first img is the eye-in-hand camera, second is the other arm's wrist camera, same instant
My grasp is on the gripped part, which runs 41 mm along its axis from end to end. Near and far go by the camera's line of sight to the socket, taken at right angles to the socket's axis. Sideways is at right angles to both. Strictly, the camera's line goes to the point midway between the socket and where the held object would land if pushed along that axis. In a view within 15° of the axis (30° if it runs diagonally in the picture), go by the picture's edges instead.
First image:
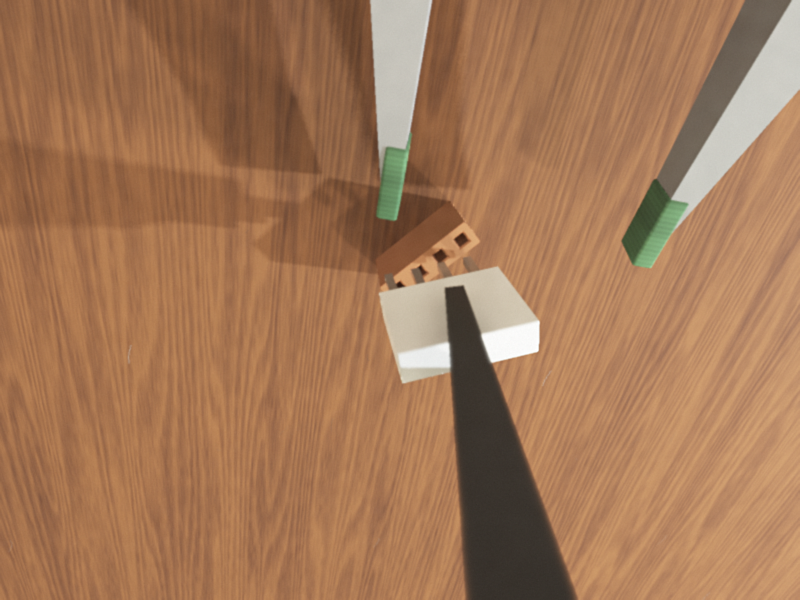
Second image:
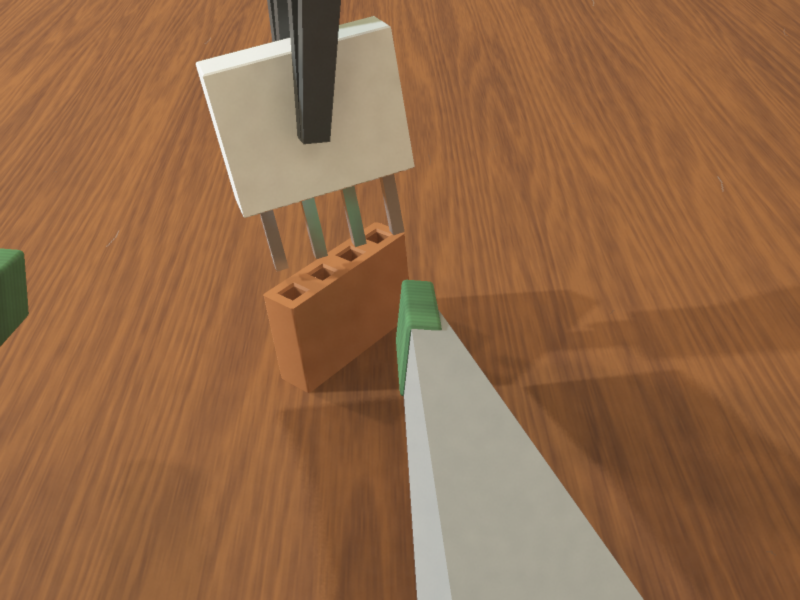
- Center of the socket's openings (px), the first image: (429, 264)
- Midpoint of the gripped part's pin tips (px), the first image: (428, 268)
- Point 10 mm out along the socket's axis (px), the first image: (435, 279)
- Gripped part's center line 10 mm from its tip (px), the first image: (436, 285)
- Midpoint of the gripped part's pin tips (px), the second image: (340, 249)
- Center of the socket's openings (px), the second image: (336, 262)
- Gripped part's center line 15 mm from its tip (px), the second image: (324, 179)
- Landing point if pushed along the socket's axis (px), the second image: (342, 262)
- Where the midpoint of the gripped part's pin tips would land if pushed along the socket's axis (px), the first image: (426, 264)
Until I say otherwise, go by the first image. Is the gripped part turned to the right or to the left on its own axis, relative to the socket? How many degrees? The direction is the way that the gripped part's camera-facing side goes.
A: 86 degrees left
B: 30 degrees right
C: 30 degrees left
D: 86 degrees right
B
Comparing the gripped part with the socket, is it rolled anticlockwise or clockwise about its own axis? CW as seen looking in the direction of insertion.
Clockwise
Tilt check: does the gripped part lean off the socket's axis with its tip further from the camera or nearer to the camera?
Nearer
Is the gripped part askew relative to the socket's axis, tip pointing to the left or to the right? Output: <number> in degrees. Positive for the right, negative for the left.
-2
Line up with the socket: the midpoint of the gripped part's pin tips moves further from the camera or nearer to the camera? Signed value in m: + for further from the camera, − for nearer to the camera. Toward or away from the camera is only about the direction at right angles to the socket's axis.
0.0006
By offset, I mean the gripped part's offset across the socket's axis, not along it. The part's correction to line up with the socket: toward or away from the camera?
Away
